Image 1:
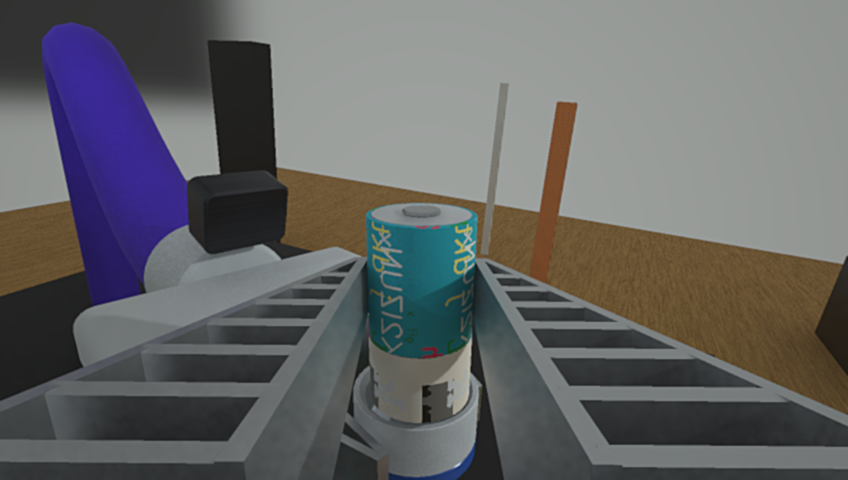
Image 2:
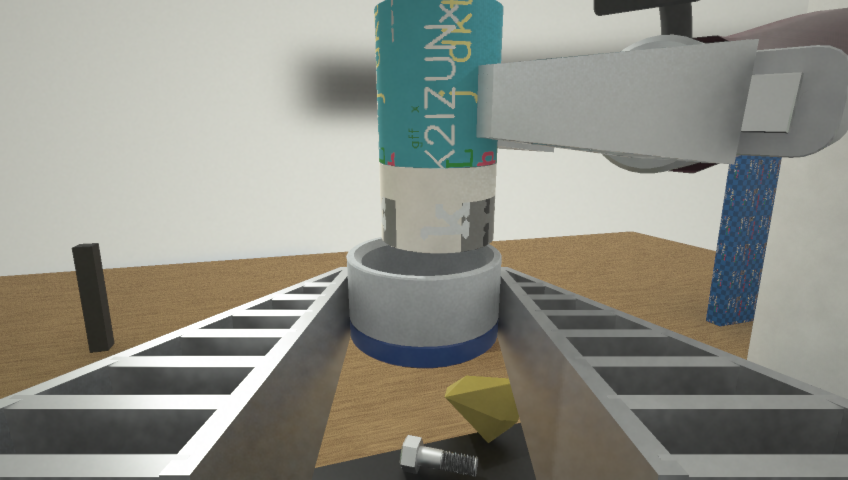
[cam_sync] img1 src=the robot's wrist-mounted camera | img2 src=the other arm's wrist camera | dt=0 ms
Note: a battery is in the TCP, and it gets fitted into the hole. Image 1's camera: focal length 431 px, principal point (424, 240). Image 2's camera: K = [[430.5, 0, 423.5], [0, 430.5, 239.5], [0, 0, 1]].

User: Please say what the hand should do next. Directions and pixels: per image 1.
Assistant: Move the battery 1.2 mm left and 6.6 mm to the far side. Then slide it straight in.
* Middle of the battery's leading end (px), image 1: (419, 390)
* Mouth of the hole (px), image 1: (416, 385)
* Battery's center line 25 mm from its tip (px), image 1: (420, 323)
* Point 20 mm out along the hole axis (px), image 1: (417, 335)
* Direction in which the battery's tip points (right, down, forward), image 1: [-0.01, 0.96, 0.28]
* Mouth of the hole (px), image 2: (424, 251)
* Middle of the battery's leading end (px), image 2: (437, 236)
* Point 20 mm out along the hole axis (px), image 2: (424, 182)
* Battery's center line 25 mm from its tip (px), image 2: (437, 151)
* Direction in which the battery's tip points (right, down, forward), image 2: [0.00, 0.96, 0.28]
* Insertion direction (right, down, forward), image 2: [0.00, 0.96, 0.27]
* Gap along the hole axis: 2.9 mm
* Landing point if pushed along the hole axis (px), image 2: (437, 246)
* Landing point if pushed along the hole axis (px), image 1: (419, 397)
